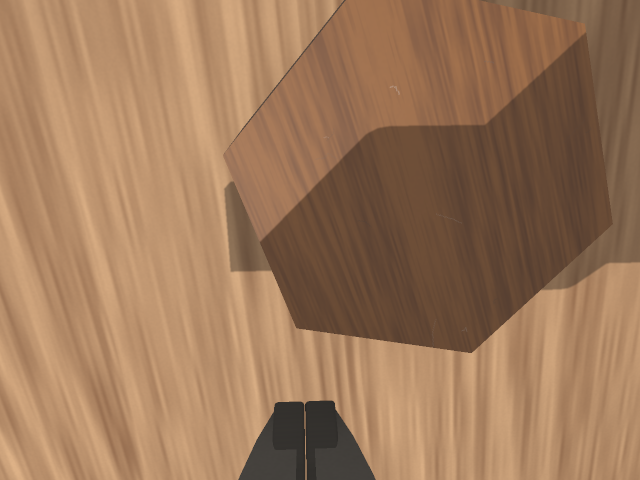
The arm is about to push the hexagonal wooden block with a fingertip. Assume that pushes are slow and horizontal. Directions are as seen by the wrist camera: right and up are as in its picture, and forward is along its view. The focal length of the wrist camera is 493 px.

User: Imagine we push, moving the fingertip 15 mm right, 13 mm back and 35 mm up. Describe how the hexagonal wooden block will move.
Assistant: It slides along with almost no turn.

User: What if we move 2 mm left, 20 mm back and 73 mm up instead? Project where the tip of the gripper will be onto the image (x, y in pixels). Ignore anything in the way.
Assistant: [291, 75]
